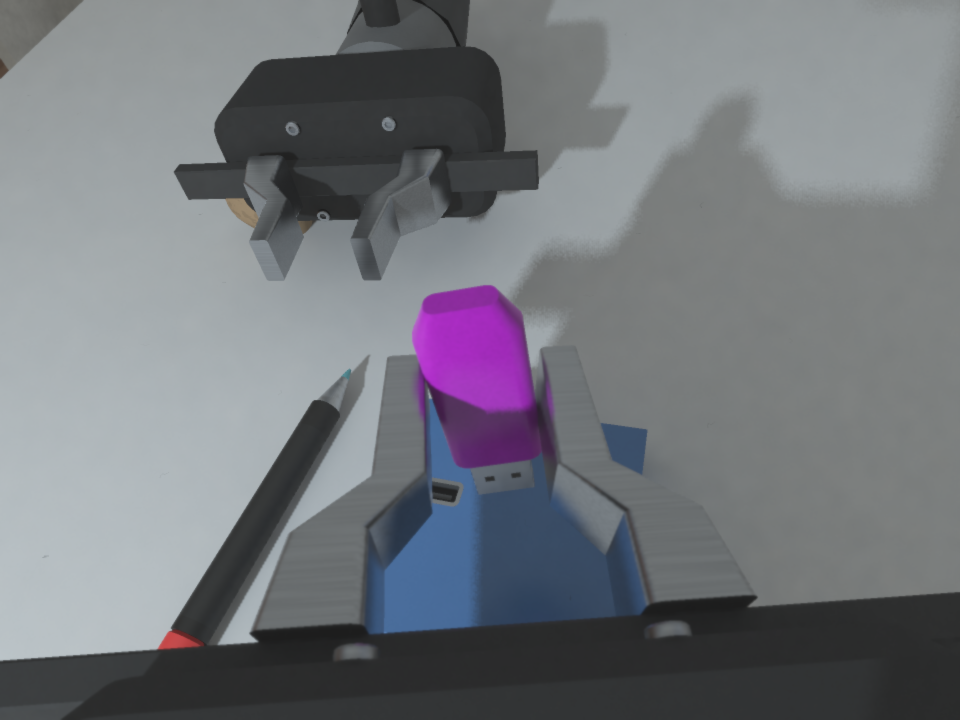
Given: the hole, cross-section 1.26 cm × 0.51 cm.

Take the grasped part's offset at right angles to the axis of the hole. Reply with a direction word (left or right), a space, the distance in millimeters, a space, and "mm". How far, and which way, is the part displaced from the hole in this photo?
right 16.4 mm
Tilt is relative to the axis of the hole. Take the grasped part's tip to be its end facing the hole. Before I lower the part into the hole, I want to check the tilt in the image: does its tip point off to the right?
Yes
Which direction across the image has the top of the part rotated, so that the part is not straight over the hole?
Left
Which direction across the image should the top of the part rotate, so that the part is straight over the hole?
Right
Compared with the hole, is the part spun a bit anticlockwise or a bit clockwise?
anticlockwise
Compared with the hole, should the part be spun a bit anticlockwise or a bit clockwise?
clockwise
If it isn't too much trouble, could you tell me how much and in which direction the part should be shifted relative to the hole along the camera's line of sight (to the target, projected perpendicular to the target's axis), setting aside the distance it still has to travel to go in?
21.9 mm away from the camera
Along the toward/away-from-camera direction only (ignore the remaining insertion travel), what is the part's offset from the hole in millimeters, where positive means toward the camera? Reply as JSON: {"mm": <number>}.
{"mm": 21.9}
